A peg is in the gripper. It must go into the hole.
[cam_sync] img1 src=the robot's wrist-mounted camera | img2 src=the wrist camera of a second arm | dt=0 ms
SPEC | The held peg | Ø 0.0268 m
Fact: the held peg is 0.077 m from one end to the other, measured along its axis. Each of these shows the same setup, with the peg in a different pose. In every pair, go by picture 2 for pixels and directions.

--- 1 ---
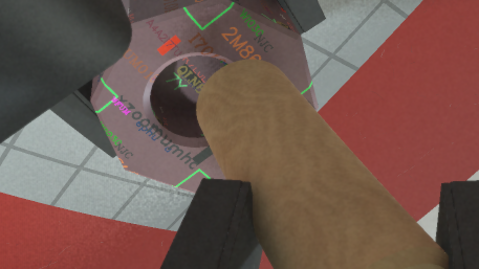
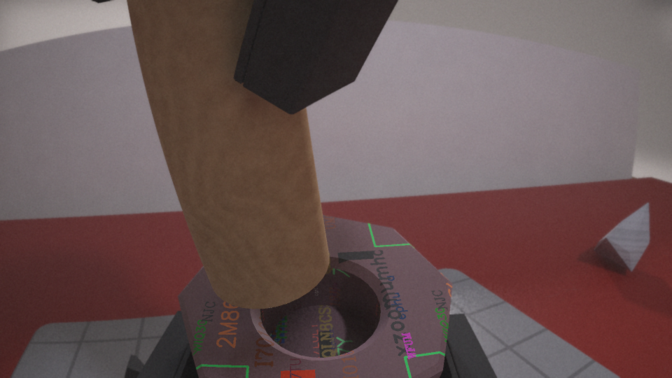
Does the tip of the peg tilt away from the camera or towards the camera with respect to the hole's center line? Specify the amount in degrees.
3° towards
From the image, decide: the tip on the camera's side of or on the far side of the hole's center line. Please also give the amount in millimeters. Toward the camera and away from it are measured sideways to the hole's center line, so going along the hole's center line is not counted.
5.6 mm to the far side
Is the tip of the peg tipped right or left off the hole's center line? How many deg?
7° right
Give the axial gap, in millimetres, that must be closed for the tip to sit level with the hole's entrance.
5.2 mm

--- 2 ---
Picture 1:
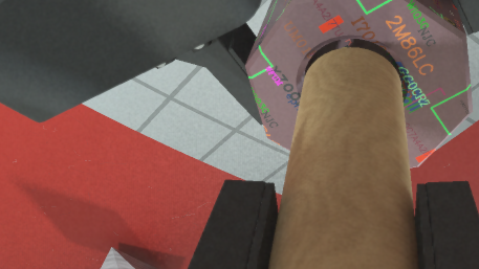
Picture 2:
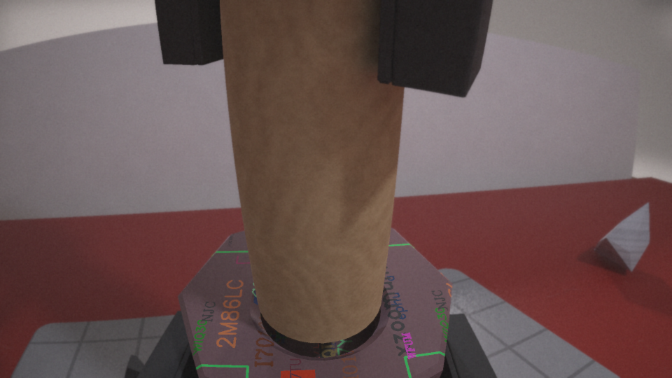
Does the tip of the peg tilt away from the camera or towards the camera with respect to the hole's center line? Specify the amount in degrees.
0°
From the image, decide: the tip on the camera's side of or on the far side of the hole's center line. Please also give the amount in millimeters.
0.0 mm
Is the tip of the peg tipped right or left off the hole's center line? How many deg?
0°
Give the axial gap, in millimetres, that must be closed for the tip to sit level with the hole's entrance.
1.0 mm

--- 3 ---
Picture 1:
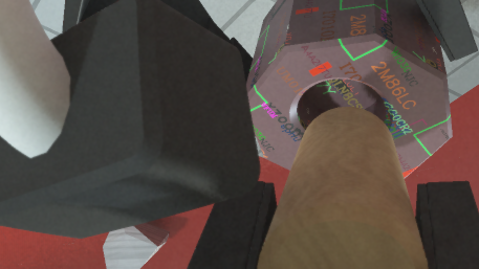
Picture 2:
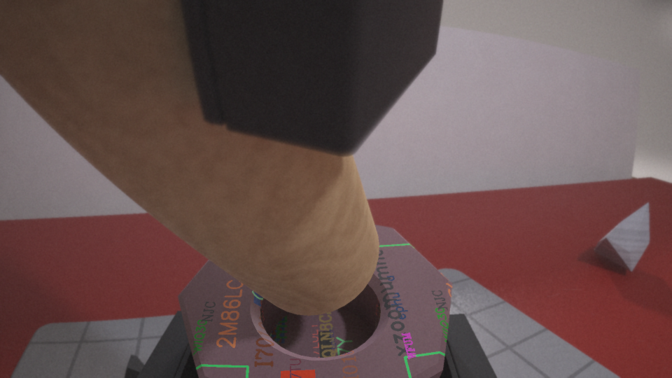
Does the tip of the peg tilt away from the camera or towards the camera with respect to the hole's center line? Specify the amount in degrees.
27° away
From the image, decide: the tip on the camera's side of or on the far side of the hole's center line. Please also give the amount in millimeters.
2.9 mm to the far side
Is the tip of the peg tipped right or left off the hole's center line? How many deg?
15° right
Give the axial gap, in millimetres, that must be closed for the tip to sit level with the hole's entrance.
11.6 mm

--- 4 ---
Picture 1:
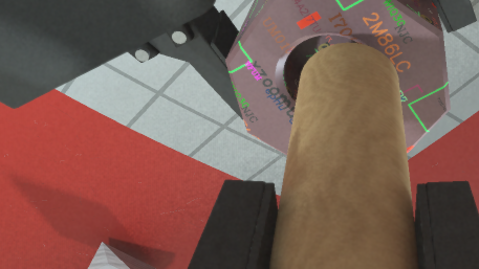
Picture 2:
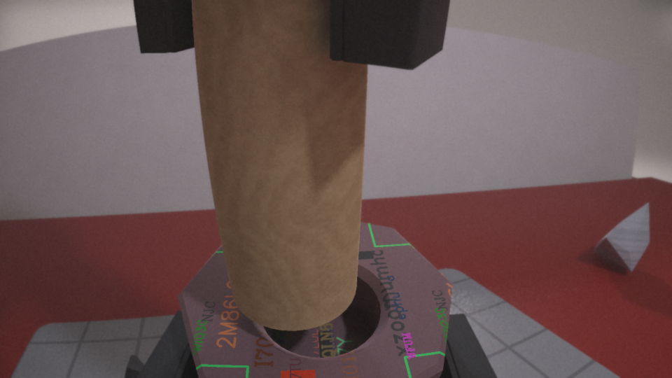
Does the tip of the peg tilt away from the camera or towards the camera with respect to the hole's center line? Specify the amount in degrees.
2° towards
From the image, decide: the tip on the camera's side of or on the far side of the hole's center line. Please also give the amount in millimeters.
1.5 mm to the far side
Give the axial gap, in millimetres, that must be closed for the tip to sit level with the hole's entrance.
2.9 mm

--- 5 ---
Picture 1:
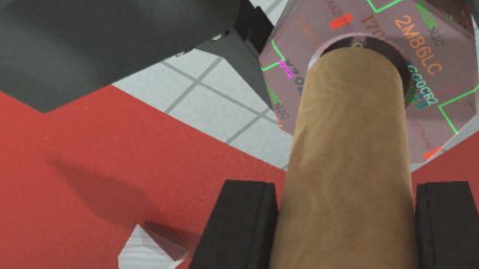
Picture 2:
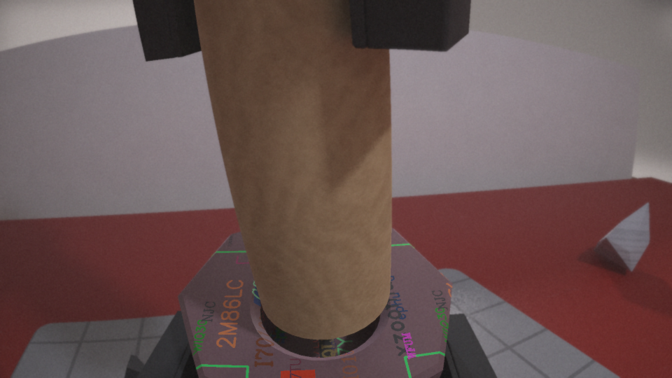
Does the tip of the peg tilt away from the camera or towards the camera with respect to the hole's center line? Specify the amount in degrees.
1° towards
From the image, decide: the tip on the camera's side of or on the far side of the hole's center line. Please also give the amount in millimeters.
1.7 mm to the camera's side
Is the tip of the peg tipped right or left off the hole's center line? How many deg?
5° right
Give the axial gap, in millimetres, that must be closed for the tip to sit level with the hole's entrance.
4.3 mm

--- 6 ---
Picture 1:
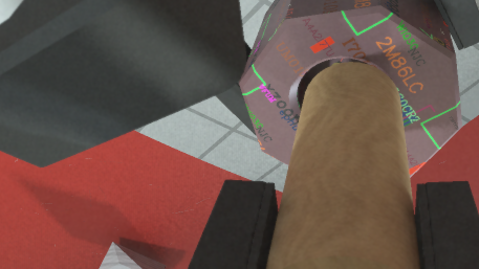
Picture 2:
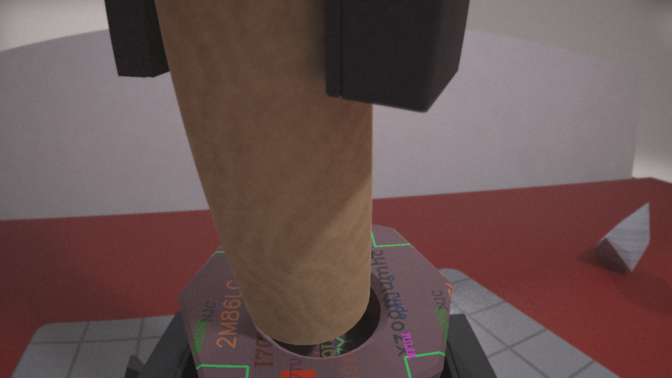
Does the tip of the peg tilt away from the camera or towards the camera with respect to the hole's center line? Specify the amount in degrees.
6° away
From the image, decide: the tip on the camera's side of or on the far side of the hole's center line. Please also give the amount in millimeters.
0.4 mm to the far side
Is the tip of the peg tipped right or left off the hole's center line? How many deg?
4° right
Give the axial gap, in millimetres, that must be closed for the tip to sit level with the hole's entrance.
1.7 mm
